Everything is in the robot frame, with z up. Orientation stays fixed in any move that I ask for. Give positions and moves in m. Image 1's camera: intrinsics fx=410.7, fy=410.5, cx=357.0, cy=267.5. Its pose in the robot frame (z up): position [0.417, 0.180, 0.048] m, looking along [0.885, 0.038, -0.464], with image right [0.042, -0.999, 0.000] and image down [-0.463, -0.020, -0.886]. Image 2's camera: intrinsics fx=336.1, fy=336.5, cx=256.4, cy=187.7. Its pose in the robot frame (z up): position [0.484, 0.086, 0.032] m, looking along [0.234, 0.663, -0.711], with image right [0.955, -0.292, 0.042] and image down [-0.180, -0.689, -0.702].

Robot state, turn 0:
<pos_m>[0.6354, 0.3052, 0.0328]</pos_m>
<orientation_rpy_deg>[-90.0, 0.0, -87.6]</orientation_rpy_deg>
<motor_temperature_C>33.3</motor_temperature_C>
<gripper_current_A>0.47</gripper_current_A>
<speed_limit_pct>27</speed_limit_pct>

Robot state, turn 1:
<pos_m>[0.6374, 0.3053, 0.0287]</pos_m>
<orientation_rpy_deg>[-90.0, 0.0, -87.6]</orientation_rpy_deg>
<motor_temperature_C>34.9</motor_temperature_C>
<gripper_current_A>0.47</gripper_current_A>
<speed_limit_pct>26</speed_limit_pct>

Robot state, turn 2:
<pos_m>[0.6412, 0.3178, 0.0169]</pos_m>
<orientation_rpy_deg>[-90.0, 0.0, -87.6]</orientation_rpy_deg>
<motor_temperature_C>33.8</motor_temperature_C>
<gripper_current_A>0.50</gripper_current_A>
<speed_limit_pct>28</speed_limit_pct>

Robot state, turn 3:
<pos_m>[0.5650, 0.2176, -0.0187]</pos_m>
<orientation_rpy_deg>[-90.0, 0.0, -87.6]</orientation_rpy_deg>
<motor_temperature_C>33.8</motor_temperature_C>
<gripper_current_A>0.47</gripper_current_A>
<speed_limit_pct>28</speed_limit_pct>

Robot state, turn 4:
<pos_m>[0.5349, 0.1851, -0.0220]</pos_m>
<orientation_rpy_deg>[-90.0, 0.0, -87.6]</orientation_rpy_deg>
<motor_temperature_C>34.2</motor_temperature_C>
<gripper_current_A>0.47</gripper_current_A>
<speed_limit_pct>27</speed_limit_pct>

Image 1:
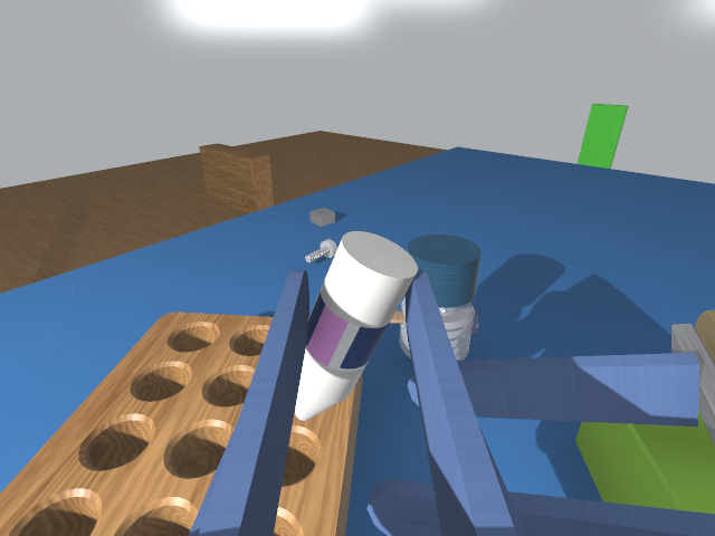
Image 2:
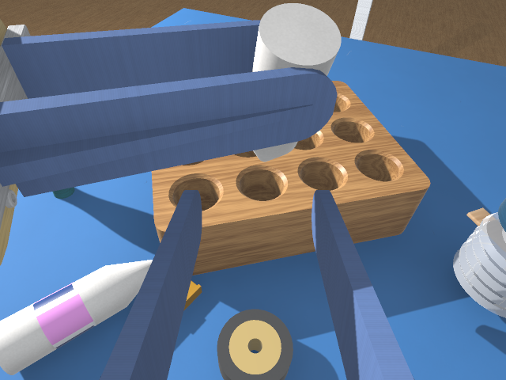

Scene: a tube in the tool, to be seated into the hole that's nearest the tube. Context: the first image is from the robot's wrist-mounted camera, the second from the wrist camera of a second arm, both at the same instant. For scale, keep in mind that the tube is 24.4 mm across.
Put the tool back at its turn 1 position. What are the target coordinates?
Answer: [0.6374, 0.3053, 0.0287]
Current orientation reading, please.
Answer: [-90.0, 0.0, -87.6]
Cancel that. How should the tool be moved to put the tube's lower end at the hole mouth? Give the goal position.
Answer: [0.5381, 0.1941, -0.0491]
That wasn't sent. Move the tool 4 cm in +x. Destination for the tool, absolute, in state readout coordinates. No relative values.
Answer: [0.5749, 0.1851, -0.0220]
